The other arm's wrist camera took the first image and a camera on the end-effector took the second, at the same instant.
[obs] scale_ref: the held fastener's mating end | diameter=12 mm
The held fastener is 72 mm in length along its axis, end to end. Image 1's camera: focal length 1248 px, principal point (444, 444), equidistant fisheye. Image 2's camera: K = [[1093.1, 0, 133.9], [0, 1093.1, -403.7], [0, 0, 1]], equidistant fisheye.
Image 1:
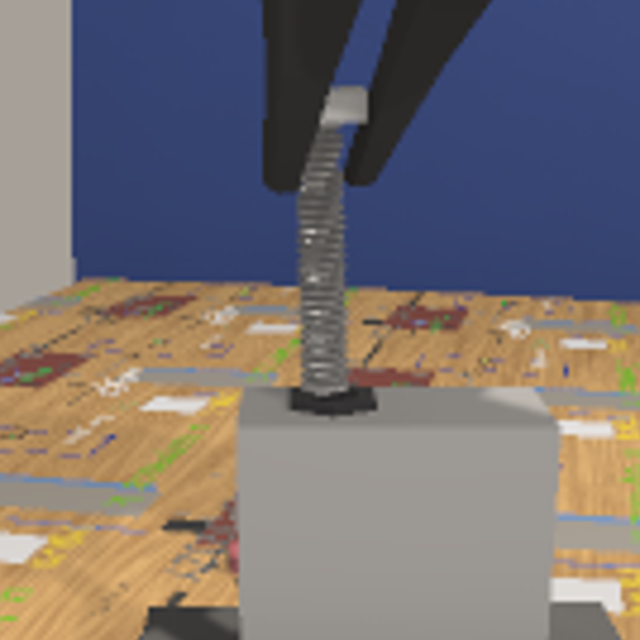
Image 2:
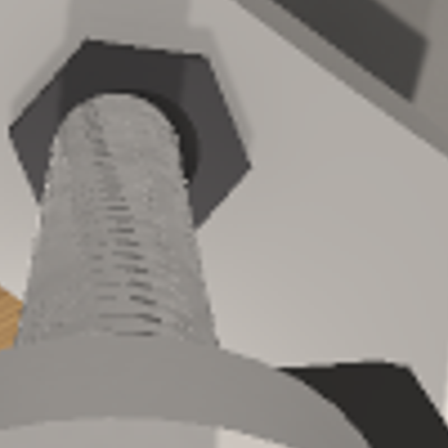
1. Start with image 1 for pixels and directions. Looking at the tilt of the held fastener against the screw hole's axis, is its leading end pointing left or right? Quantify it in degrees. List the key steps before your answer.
Leading end at (325, 388)
50 mm back along its center line: (319, 182)
If it were straight, that would be at (327, 182)
The difference has a component of 7.9 px left
At about 4.26 px/mm, that's 7.9 / 4.26 = 1.9 mm
Its tail end leans asin(1.9 / 50) = 2° that way, so its leading end points right
Final answer: 2° right
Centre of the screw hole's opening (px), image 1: (332, 393)
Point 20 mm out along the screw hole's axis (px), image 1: (332, 312)
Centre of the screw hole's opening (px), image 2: (131, 153)
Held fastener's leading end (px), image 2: (115, 149)
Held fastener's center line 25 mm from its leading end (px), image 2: (115, 240)
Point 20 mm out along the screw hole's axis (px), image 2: (141, 227)
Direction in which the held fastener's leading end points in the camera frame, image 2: [-0.02, 0.21, 0.98]
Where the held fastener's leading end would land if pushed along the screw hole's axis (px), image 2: (115, 144)
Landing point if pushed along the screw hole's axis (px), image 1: (325, 394)
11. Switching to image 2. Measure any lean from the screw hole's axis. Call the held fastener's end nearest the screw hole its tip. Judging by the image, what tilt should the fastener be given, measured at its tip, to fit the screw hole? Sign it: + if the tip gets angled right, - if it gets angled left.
-2°
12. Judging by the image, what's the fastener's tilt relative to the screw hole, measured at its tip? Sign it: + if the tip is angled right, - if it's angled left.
2°
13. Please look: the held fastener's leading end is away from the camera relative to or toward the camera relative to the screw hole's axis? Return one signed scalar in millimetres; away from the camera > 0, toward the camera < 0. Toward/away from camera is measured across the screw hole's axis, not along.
-1.1
